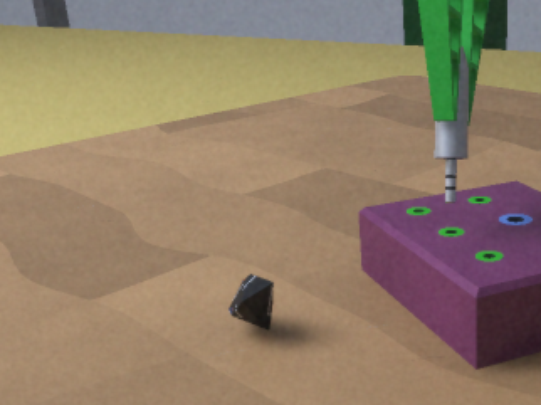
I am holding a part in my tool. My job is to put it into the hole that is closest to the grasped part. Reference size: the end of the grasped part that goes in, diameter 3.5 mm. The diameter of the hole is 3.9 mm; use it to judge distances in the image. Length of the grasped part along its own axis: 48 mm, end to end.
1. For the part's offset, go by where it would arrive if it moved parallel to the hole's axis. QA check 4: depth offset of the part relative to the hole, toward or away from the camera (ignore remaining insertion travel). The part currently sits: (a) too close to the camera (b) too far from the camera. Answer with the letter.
a
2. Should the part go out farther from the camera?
Yes
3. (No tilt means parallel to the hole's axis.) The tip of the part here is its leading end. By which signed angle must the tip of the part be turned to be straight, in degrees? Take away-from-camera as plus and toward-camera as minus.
+19.5°
